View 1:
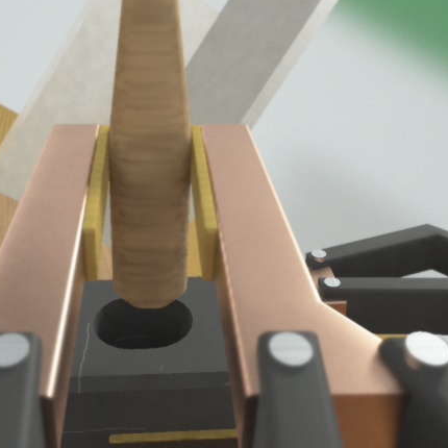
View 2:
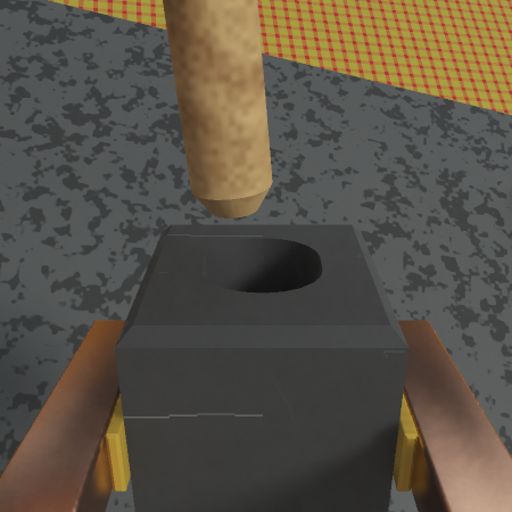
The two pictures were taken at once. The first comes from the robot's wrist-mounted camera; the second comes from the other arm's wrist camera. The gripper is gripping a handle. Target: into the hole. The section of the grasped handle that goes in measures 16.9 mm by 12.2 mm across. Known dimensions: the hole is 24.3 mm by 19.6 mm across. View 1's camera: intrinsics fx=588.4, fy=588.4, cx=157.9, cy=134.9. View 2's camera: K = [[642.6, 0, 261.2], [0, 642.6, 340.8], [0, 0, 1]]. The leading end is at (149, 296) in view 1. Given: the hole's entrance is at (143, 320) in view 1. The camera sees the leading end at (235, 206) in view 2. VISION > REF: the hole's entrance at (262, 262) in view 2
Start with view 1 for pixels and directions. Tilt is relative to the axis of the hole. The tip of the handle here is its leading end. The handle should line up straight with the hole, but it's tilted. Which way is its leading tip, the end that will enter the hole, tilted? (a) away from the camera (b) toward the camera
a

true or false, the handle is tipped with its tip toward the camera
false

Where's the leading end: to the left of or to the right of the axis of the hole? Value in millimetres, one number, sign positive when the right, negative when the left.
+1.9

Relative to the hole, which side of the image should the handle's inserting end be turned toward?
Right

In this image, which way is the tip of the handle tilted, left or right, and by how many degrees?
Left, 2.2 degrees

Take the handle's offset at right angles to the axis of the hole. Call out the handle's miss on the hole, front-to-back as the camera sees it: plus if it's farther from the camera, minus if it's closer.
-4.3 mm

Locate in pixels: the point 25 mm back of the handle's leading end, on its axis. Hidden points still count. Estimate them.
(149, 206)

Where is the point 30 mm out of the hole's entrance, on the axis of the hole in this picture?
(137, 213)

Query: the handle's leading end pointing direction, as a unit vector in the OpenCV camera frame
[-0.01, 0.89, 0.46]

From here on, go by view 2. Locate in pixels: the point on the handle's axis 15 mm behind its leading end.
(223, 106)

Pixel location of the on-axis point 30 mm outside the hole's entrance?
(262, 67)

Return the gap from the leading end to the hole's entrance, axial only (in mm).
10.2

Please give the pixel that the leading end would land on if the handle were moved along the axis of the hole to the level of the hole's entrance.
(236, 267)

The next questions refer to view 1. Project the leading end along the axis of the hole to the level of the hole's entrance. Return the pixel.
(151, 332)

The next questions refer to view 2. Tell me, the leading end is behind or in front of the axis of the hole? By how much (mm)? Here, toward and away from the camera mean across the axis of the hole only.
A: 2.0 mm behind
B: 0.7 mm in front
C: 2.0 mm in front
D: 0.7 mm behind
C

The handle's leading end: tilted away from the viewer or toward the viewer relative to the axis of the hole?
away

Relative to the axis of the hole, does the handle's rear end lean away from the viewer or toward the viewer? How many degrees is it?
2.3° toward
